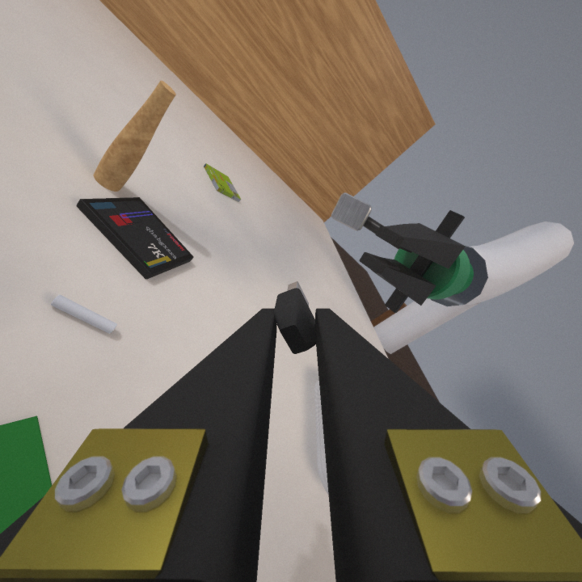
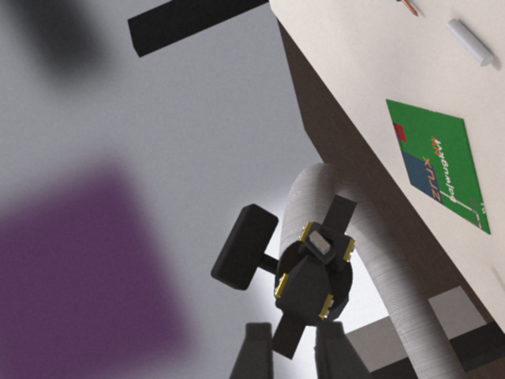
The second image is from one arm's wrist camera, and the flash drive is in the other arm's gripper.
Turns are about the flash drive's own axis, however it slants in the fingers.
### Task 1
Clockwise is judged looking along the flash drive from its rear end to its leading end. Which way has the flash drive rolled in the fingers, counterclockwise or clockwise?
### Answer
Counterclockwise

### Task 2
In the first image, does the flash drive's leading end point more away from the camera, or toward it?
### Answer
Away

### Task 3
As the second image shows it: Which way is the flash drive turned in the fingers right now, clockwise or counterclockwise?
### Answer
Clockwise

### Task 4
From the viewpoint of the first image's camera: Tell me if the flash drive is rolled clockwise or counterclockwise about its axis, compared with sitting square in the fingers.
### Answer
Counterclockwise
